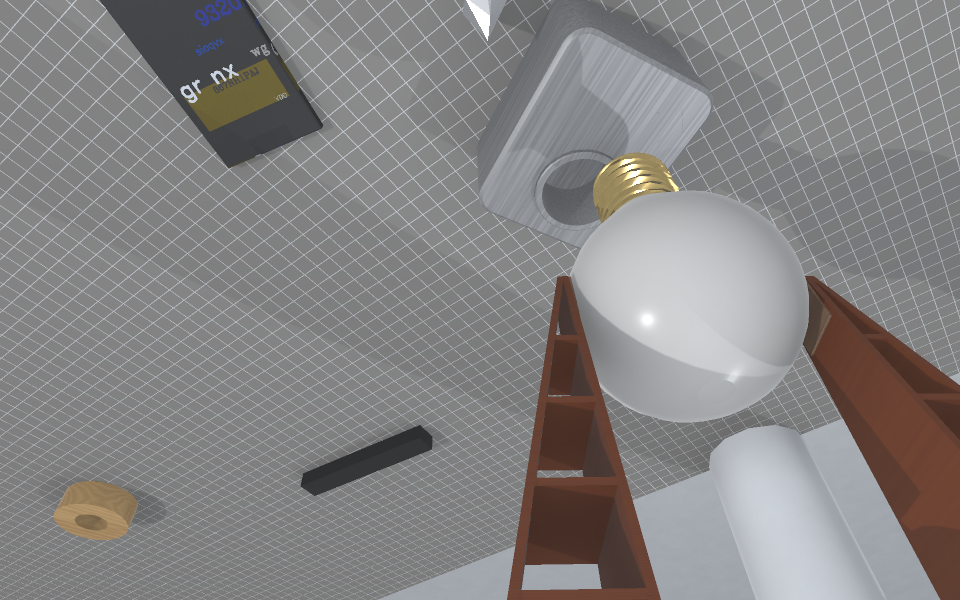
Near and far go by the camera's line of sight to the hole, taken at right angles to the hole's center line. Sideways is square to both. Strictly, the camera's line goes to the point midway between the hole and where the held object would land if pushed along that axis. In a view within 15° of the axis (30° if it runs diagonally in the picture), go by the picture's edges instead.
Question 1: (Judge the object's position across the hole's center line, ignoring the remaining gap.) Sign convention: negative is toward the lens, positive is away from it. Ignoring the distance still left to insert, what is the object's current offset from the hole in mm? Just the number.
-4.6

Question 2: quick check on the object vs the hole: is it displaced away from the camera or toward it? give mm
toward the camera, 4.6 mm

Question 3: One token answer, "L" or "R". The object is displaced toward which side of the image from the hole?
R
